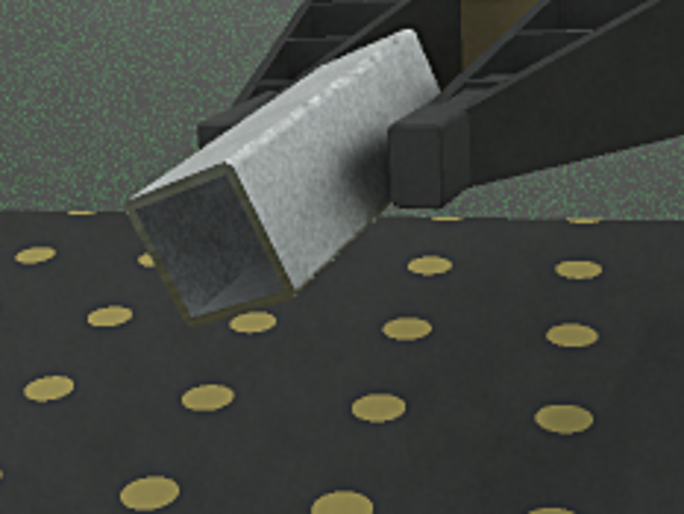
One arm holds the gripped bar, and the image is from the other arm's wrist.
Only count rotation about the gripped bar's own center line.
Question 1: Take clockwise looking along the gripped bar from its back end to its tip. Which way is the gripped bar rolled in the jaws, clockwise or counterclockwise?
clockwise

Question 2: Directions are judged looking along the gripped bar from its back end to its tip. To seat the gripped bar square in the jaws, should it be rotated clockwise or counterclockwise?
counterclockwise

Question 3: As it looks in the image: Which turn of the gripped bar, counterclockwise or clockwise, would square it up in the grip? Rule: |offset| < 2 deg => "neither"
clockwise

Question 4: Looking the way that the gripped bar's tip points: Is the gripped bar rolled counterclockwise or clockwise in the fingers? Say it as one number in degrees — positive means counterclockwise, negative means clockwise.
-19.9

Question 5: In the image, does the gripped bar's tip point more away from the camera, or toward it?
toward
